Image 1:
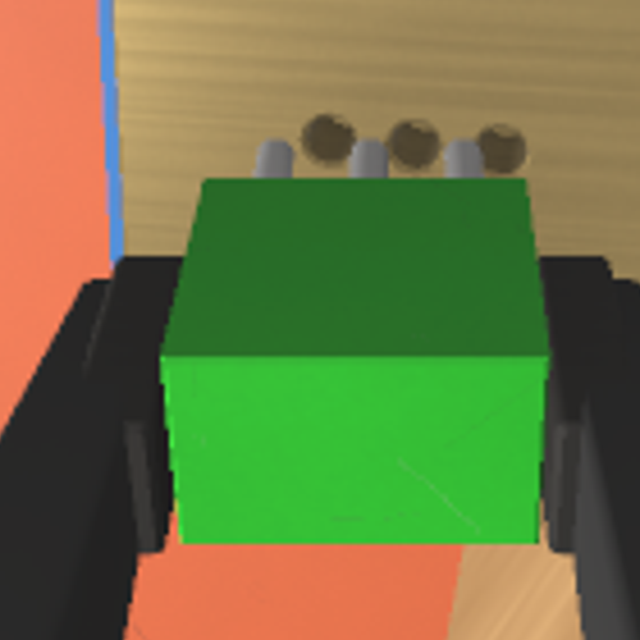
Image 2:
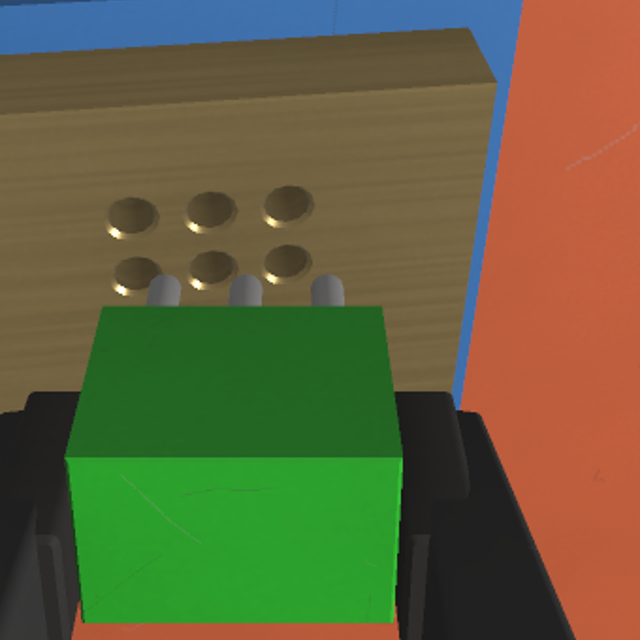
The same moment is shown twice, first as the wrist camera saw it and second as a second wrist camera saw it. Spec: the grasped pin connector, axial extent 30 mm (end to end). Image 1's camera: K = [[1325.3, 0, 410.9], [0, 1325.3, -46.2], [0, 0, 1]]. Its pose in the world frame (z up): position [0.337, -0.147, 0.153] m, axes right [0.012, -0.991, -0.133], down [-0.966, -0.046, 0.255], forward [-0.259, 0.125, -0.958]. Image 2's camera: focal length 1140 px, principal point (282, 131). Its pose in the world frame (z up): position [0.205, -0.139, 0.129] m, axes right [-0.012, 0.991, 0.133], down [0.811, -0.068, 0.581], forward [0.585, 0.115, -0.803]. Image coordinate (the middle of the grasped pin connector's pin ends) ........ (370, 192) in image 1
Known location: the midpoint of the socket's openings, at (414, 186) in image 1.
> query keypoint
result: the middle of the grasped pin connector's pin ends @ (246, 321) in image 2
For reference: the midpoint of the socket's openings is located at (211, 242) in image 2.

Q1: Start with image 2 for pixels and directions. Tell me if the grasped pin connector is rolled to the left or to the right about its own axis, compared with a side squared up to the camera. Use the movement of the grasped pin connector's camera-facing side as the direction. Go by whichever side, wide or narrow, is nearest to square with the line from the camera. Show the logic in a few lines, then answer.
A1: Across its tip, its midline runs from (156, 321) to (337, 321)
Square to the camera, that would run from (155, 317) to (337, 325)
So it's rolled about 3° to the left
Answer: Left
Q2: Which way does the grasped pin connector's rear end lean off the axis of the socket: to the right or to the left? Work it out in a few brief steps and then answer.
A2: Tip at (246, 321)
20 mm back along its center line: (239, 458)
If it were straight, that would be at (271, 487)
The difference has a component of 27.5 px to the left
At about 11.73 px/mm, that's 27.5 / 11.73 = 2.3 mm
Its rear end leans asin(2.3 / 20) = 7° that way, so its tip points to the right
Answer: Left
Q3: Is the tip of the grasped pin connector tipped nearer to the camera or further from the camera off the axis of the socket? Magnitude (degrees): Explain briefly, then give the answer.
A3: If it were straight, the grasped pin connector would be seen about 46° from end-on
It's seen about 35° from end-on
Its rear end leans 46 - 35 = 11° nearer to the camera, so its tip points further from the camera
Answer: Further, 11 deg
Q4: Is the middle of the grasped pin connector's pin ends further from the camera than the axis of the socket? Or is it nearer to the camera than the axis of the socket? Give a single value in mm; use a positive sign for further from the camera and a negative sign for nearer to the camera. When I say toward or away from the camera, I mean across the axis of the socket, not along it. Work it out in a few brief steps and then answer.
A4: Image 2: tip at (246, 321), socket at (211, 242)
Image 1: tip at (370, 192), socket at (414, 186)
Let g be the gap along the axis, d the offset away from image 2's camera, and s the offset to the right in image 2
s ≈ 2.5 mm
In image 2 it looks 8.3 mm out along the axis: 0.66 g + 0.75 d - 0.01 s = 8.3
In image 1 it looks 1.6 mm out along the axis: 0.44 g - 0.85 d + 0.31 s = 1.6
Solving: g = 8.6 mm, d = 3.5 mm
Answer: 3.5
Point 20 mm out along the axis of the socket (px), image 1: (381, 293)
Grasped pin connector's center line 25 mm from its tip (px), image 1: (360, 404)
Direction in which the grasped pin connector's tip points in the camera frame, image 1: [0.00, -0.43, 0.90]
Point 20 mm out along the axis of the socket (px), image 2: (229, 388)
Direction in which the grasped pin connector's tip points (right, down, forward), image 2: [0.00, -0.43, 0.90]
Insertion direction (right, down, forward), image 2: [-0.13, -0.58, 0.80]
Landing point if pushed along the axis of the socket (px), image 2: (237, 263)
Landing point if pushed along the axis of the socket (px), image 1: (385, 152)
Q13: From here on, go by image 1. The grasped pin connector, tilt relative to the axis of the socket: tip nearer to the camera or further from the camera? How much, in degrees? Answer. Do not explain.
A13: Nearer, 8 deg
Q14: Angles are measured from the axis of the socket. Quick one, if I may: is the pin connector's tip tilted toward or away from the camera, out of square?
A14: Toward
